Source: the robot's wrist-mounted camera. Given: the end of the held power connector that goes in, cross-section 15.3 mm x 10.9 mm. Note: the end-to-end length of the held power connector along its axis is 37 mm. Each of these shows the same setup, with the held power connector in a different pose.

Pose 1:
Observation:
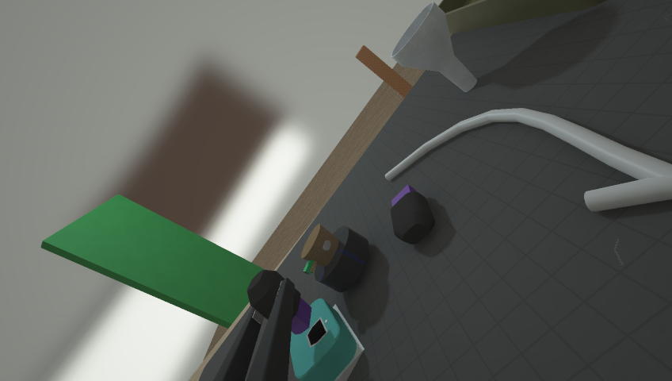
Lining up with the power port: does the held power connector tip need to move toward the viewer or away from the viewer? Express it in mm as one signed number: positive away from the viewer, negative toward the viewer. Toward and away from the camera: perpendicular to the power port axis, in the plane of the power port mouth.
2

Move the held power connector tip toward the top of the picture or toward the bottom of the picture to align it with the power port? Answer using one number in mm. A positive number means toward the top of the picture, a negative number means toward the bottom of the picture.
0
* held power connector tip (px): (303, 322)
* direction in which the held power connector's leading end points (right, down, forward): [0.66, 0.71, 0.24]

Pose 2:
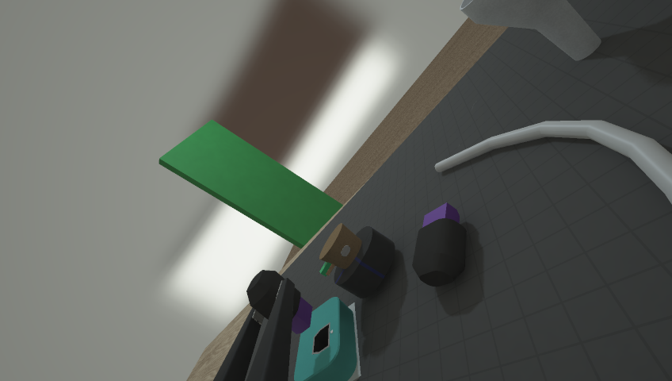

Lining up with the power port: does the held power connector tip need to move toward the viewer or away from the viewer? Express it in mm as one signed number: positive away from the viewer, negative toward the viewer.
1

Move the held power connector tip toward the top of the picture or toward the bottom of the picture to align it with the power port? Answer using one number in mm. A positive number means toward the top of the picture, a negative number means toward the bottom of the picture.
-1
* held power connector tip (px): (304, 321)
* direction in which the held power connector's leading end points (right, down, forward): [0.69, 0.69, 0.23]

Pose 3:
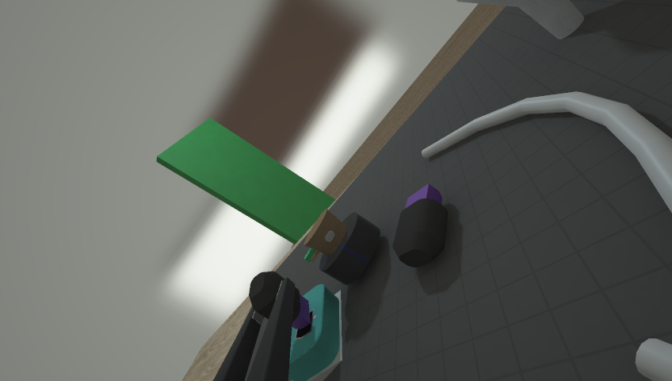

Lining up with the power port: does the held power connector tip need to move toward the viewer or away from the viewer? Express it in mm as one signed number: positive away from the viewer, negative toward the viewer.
-4

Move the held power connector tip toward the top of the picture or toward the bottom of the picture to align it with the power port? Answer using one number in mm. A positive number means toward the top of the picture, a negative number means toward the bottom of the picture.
-3
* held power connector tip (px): (302, 316)
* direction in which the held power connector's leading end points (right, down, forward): [0.58, 0.65, 0.49]

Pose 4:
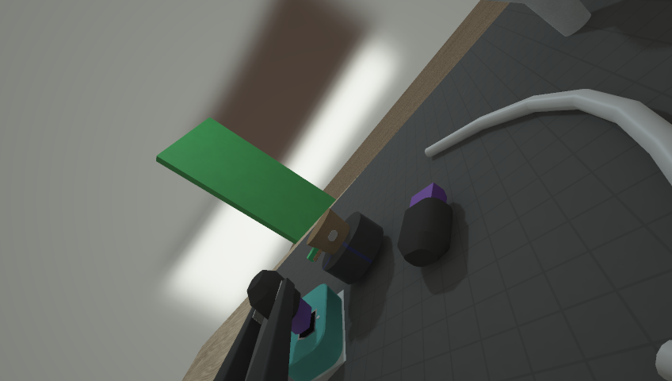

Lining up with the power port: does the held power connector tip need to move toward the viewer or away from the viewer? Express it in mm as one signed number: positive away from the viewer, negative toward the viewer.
0

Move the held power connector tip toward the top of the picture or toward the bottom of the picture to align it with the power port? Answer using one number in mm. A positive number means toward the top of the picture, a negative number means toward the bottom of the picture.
0
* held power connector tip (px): (304, 322)
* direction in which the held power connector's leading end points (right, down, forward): [0.67, 0.70, 0.24]
